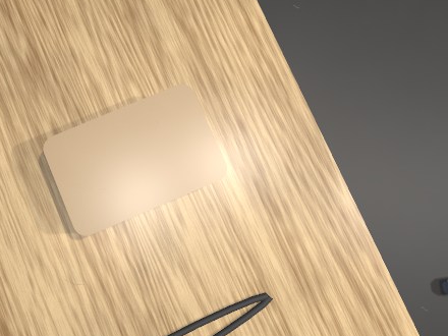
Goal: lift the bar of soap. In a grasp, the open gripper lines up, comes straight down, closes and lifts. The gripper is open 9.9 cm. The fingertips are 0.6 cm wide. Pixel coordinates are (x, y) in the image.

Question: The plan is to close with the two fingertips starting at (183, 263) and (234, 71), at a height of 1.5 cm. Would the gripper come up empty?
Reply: Yes.
